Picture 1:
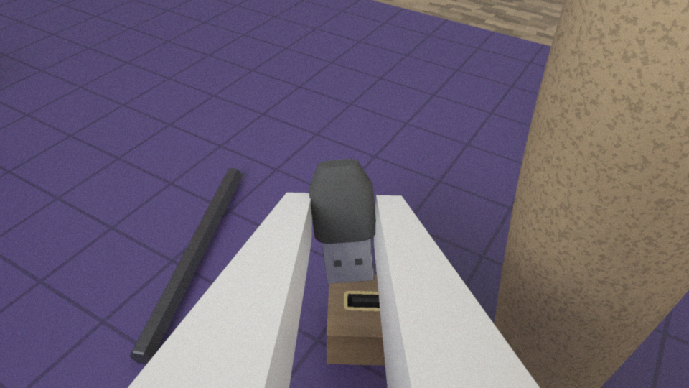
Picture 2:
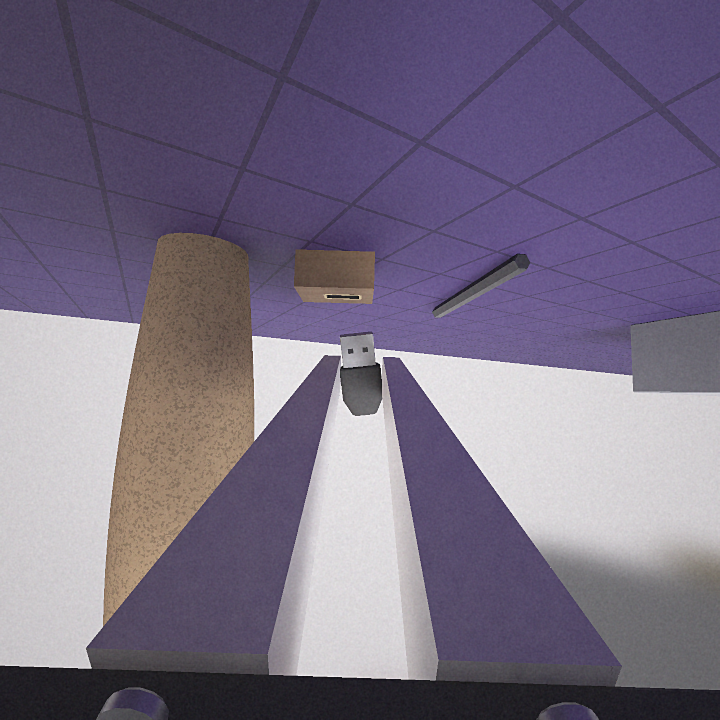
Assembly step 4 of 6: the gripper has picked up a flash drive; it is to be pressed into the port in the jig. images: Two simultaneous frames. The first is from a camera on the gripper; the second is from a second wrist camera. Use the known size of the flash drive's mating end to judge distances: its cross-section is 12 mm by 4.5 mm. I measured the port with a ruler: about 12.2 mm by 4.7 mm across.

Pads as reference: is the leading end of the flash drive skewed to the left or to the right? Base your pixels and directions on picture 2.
Left
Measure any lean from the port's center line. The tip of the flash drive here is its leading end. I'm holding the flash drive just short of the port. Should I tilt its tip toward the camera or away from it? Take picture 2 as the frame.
Away from the camera.
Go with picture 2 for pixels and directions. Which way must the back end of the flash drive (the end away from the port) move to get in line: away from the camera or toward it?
Toward it
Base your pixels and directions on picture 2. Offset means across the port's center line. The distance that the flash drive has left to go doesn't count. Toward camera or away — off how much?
4.8 mm toward the camera.
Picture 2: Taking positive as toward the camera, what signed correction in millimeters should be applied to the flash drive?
-4.8 mm
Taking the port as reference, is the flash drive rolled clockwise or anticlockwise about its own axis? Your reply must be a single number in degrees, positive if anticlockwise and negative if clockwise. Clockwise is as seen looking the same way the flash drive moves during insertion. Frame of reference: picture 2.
0
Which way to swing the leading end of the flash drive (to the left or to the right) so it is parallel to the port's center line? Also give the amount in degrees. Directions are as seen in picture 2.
Right, 8 deg
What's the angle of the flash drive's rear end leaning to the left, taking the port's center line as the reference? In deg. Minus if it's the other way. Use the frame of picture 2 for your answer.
-8
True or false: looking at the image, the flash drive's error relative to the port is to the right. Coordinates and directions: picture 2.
True
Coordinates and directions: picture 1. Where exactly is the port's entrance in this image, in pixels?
(369, 301)
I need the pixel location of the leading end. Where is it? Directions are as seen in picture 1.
(350, 278)
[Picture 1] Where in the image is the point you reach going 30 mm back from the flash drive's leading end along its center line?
(338, 166)
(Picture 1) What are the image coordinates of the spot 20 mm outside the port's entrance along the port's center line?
(373, 251)
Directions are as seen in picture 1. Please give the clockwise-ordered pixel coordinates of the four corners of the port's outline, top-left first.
(347, 293), (391, 295), (391, 308), (347, 307)
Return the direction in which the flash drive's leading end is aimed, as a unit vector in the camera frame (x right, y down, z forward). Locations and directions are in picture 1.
[0.10, 0.92, 0.37]
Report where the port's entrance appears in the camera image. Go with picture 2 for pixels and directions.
(342, 296)
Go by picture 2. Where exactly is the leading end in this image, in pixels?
(356, 333)
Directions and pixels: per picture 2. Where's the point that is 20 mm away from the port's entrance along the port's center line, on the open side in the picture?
(341, 349)
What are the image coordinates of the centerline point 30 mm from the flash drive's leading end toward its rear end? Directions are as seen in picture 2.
(364, 410)
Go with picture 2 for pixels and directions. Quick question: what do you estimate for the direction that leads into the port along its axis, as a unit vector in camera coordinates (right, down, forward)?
[0.03, -1.00, 0.09]
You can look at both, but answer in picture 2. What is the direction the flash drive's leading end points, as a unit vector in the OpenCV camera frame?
[-0.10, -0.96, -0.25]
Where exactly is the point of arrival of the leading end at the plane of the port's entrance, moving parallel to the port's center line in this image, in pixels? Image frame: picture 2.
(357, 293)
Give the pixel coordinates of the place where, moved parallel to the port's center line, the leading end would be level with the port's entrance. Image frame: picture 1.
(349, 314)
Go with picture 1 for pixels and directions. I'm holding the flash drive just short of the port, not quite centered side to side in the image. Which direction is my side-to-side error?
Leftward.
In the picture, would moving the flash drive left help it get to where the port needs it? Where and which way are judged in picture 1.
No
